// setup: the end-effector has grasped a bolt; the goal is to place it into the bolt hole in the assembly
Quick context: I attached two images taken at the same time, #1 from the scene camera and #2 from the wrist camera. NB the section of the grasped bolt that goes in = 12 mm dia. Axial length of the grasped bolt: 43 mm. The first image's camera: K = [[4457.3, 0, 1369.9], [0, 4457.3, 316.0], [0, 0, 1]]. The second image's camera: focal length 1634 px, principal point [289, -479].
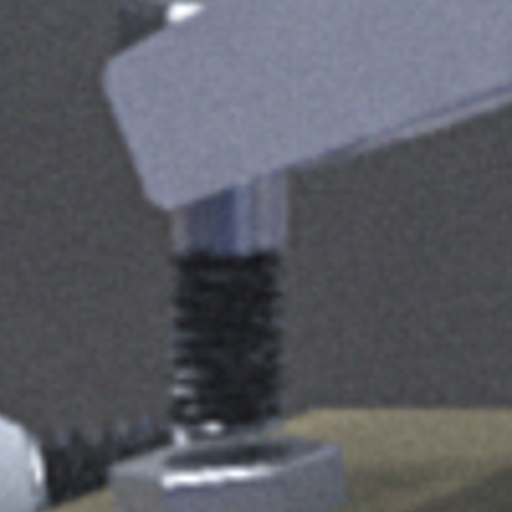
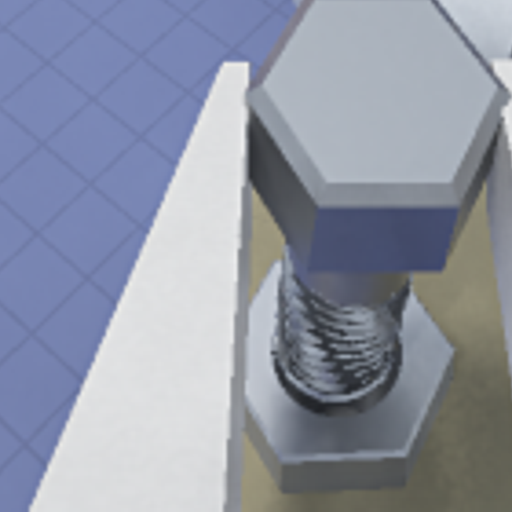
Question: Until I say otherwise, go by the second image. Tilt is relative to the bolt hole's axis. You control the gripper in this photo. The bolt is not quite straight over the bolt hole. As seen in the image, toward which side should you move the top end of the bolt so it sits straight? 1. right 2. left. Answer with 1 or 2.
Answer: 2
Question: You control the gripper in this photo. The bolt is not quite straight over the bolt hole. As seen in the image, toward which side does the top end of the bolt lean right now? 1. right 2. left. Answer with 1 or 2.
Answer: 1
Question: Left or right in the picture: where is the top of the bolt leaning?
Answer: Right
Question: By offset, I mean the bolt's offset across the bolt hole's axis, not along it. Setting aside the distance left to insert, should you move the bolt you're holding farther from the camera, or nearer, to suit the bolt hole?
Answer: Farther
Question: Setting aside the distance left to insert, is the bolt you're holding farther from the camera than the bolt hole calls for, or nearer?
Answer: Nearer
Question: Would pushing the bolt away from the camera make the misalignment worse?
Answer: No
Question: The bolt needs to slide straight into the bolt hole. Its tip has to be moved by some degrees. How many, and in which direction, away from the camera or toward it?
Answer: 4 degrees, toward the camera.
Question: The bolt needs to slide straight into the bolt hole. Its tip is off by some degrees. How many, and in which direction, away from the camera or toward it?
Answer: 4 degrees, away from the camera.
